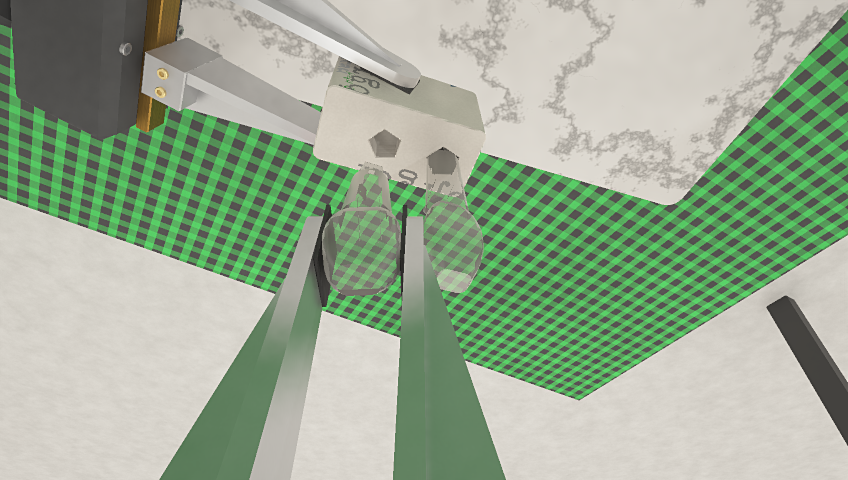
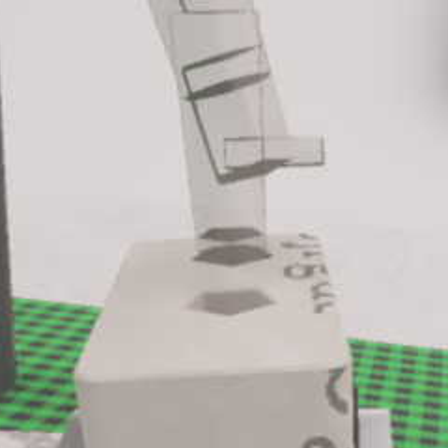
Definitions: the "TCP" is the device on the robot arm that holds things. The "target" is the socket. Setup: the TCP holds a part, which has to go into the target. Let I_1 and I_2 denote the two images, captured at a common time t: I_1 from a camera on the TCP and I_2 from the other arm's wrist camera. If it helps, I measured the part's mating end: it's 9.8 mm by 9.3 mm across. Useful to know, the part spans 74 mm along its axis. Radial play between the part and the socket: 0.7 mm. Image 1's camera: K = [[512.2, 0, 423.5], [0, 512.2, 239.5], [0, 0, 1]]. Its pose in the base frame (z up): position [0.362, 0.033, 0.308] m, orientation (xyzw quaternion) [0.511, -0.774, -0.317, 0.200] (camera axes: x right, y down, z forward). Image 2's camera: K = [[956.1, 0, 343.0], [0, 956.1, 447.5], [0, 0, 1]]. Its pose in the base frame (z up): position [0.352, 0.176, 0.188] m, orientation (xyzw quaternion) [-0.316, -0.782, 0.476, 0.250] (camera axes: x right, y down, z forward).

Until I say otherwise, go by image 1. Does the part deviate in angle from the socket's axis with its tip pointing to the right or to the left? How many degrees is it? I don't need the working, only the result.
left, 1°

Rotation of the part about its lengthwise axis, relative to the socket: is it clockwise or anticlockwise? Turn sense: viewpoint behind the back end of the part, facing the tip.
anticlockwise

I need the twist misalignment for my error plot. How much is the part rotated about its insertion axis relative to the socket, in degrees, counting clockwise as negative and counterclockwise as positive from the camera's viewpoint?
19°

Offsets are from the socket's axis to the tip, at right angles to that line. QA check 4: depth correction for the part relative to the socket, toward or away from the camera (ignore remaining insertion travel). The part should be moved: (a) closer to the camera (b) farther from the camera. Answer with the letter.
a

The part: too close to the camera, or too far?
Too far

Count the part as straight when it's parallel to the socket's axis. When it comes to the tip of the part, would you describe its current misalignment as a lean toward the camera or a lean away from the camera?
Away

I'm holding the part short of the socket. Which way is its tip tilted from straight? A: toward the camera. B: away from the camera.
B
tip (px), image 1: (370, 175)
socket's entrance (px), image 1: (384, 145)
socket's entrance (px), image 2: (229, 300)
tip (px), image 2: (253, 170)
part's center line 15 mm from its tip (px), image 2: (211, 33)
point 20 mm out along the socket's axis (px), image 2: (216, 133)
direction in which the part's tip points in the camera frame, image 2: [0.26, 0.84, 0.47]
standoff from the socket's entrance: 16.2 mm
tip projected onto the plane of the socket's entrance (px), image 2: (261, 305)
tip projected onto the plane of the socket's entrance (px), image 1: (374, 152)

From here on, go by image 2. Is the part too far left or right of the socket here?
right

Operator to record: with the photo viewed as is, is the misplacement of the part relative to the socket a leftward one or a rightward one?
Rightward
